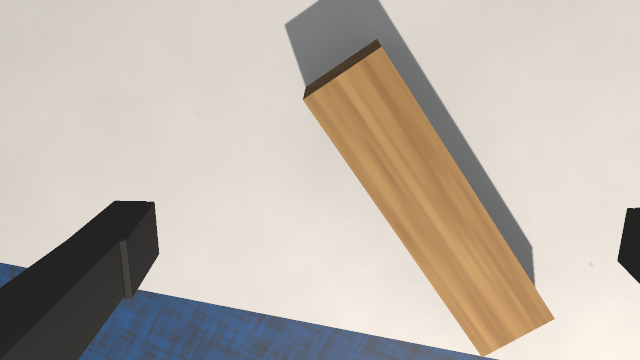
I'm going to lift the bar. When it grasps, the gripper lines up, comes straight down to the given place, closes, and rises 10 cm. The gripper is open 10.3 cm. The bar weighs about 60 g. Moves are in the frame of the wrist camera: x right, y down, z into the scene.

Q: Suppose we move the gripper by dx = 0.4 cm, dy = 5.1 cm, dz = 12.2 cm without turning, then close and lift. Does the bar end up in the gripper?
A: No.

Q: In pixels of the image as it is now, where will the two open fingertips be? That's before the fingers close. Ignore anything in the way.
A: [244, 324] and [487, 328]

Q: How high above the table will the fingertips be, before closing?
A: 1.0 cm

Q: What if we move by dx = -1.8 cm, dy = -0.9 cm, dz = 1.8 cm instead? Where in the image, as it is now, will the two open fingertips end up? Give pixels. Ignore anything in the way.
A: [106, 186] and [515, 192]

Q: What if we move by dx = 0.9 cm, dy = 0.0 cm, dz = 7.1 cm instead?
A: [240, 211] and [543, 215]
